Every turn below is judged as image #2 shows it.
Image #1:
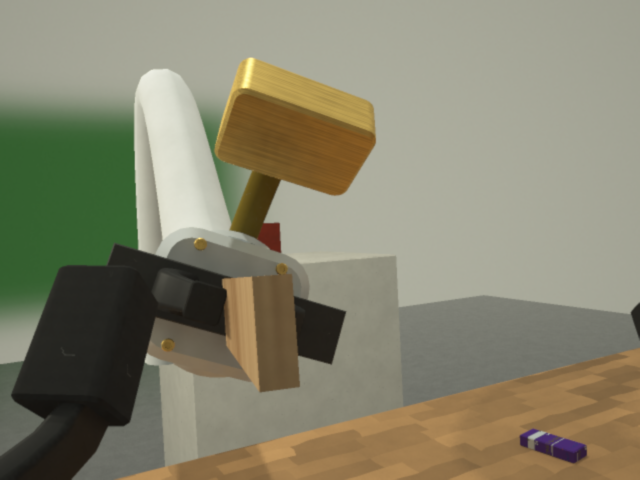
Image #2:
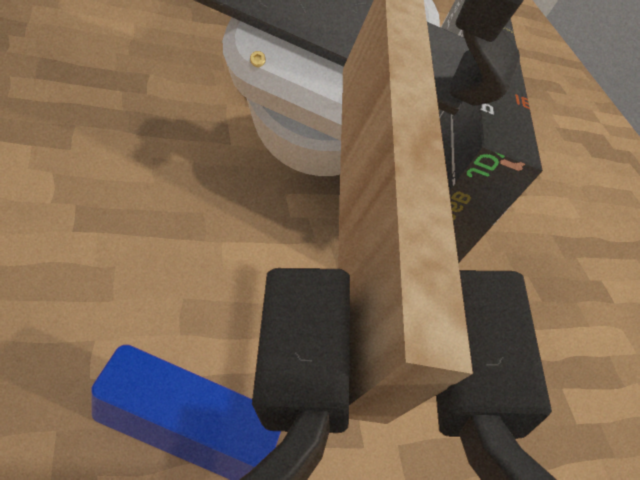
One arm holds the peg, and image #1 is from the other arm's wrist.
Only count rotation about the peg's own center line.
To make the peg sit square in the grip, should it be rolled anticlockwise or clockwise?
Anticlockwise
